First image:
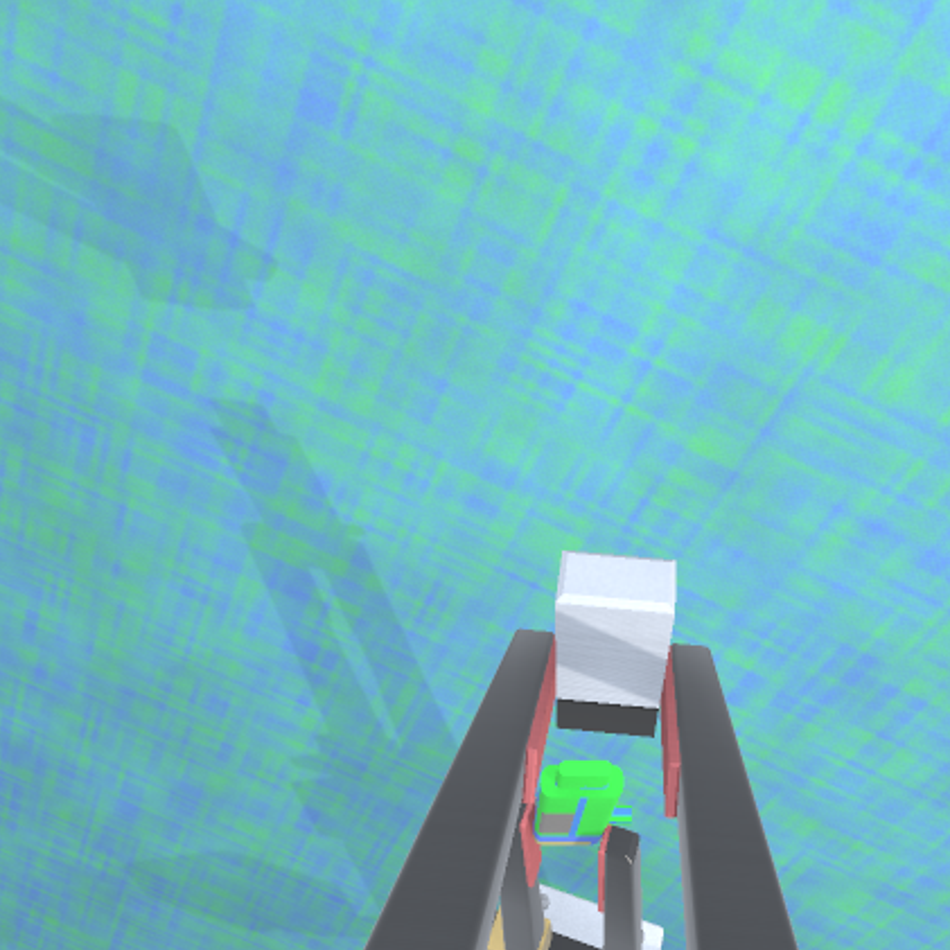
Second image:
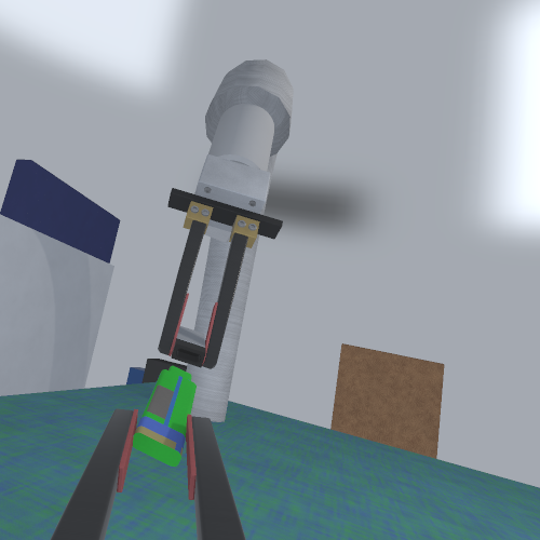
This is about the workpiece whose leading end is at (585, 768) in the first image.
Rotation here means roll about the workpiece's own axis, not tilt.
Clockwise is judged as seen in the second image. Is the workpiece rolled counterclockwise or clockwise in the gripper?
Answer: Clockwise
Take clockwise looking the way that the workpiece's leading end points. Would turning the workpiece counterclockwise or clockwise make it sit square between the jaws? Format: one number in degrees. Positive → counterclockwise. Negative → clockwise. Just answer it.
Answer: 18
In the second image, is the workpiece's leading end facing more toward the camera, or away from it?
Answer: Away
